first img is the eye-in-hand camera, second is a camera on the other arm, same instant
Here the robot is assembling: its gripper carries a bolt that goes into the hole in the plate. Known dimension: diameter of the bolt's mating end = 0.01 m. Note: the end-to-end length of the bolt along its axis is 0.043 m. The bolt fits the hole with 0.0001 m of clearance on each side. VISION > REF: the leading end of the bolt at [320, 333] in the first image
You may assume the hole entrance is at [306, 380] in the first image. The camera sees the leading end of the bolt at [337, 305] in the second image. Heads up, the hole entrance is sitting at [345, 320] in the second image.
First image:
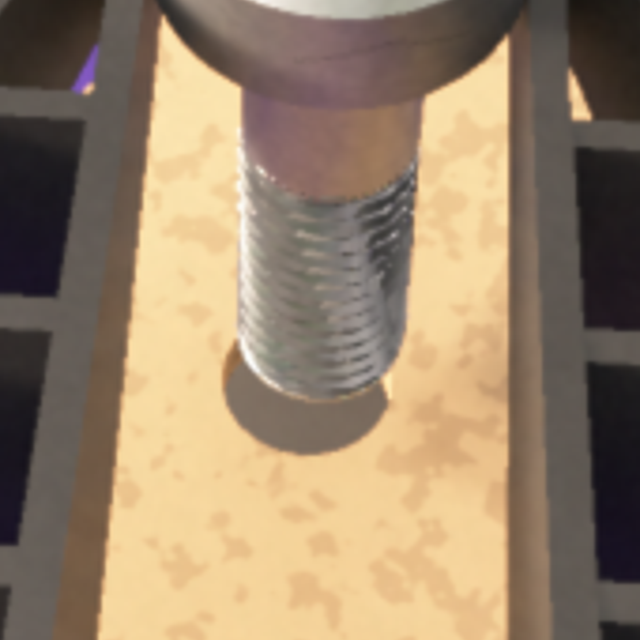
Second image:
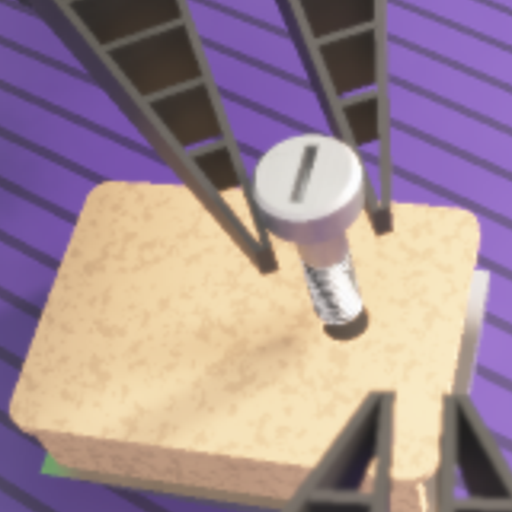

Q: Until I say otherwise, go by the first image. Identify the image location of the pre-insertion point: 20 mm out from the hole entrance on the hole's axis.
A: [316, 188]
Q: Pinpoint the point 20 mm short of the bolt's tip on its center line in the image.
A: [330, 131]
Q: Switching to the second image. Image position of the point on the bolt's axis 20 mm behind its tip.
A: [323, 248]
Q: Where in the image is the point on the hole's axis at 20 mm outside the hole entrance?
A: [331, 265]
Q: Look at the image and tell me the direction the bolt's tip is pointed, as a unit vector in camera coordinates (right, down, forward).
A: [0.11, 0.45, 0.89]
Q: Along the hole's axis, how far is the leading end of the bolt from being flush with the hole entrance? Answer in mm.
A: 5.8 mm
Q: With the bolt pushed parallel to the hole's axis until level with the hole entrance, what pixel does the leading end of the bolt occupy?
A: [341, 320]
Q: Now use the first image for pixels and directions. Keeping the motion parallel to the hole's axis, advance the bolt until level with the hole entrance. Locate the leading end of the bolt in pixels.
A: [318, 385]
